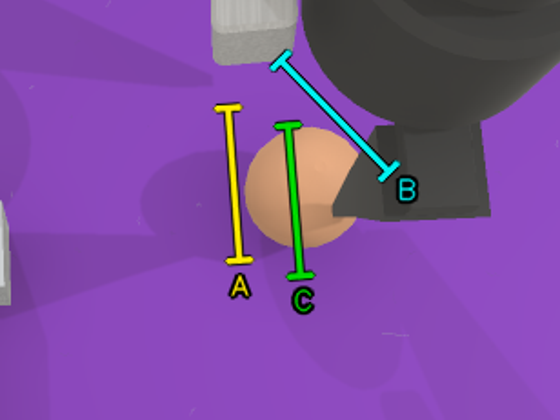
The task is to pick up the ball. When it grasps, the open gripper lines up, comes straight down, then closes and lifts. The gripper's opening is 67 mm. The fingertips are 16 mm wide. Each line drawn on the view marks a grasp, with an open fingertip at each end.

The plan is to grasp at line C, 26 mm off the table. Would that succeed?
Yes
